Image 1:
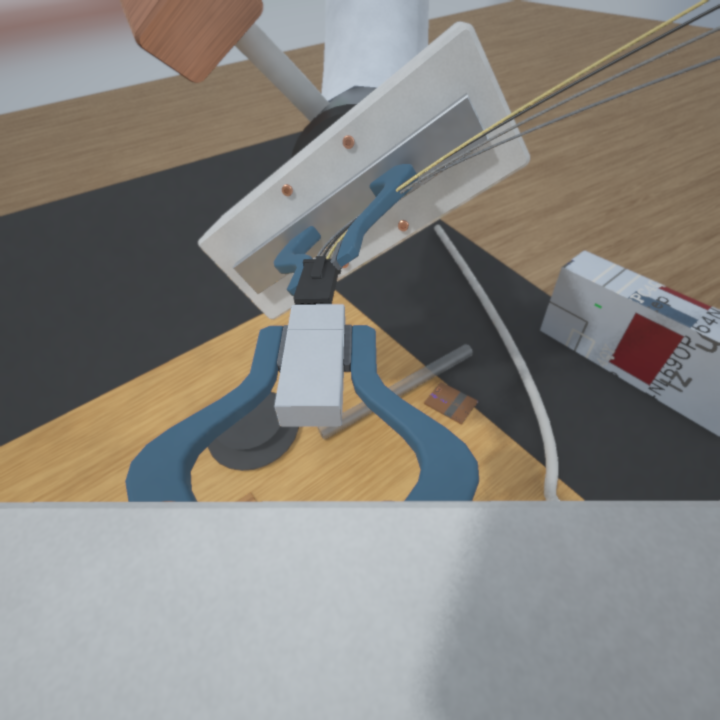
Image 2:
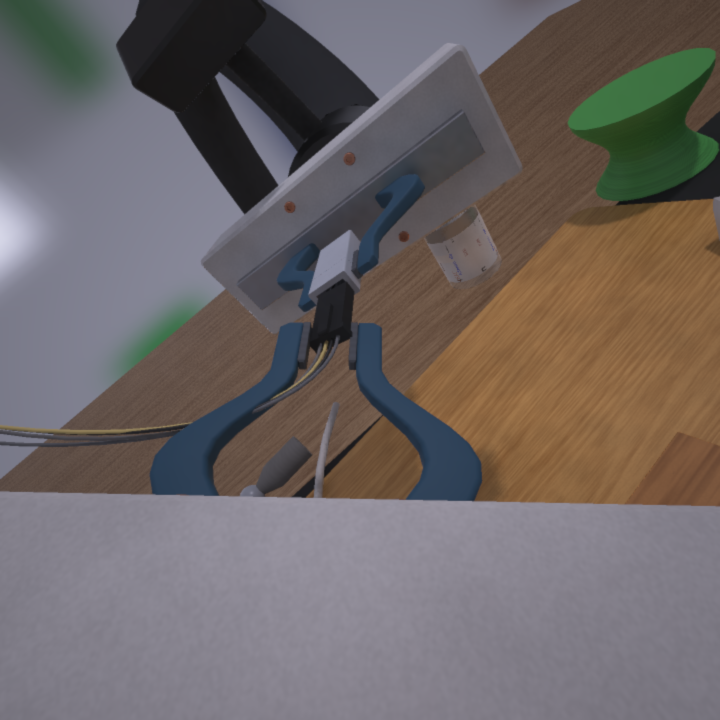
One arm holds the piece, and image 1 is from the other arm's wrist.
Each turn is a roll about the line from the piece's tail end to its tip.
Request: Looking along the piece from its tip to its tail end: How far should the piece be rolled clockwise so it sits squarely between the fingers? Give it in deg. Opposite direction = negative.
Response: -32
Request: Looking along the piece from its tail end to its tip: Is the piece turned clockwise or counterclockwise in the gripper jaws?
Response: Counterclockwise
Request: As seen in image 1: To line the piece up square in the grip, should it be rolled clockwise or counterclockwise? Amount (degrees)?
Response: Counterclockwise, 32 degrees
